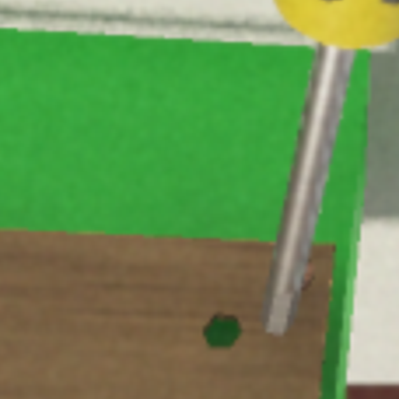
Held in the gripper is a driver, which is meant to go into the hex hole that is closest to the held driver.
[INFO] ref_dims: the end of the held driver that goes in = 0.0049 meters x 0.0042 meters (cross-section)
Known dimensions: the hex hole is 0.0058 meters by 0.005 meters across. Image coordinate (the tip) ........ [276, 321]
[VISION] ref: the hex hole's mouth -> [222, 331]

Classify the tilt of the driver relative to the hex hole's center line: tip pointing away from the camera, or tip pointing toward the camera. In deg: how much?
10 deg toward
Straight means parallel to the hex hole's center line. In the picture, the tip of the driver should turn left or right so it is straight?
right
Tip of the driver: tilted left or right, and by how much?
Left by 10°
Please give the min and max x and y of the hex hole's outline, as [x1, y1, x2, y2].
[202, 313, 241, 348]
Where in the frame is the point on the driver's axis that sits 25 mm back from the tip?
[301, 207]
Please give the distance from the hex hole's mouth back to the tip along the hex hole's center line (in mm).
0.7
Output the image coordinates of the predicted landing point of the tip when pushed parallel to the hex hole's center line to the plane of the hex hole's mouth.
[276, 323]
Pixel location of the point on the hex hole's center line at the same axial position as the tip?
[222, 329]
